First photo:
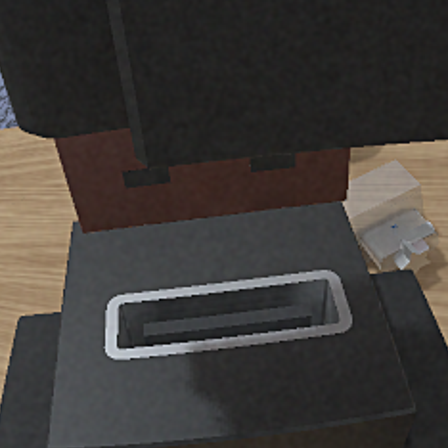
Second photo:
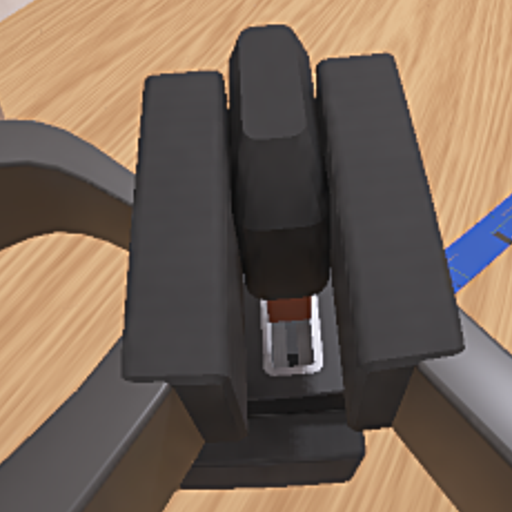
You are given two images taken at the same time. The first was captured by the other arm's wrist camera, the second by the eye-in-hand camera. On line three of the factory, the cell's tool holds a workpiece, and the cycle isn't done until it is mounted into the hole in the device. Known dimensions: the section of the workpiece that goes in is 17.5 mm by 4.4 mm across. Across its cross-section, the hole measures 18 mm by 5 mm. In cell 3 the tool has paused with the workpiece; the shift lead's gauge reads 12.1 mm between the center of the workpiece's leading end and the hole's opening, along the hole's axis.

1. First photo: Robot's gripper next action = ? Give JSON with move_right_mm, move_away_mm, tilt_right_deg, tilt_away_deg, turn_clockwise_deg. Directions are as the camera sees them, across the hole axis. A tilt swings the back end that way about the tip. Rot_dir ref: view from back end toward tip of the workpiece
{"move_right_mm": 0.1, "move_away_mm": 0.0, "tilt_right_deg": 0, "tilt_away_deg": 0, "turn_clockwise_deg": 0}
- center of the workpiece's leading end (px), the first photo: (212, 198)
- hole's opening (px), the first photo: (226, 314)
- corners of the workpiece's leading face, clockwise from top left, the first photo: (87, 195), (331, 164), (347, 203), (82, 236)
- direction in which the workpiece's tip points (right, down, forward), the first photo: [0.15, 0.73, 0.67]
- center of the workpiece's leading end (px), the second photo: (284, 251)
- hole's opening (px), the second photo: (288, 300)
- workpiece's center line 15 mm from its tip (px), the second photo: (278, 169)
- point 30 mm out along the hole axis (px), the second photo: (276, 150)
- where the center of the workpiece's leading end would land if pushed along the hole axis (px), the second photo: (288, 300)
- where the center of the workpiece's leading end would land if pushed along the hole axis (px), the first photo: (225, 314)
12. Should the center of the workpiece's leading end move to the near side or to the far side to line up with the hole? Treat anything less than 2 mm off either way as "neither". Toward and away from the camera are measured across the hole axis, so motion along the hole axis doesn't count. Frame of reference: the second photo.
neither
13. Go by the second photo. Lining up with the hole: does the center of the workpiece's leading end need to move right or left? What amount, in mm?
0.0 mm
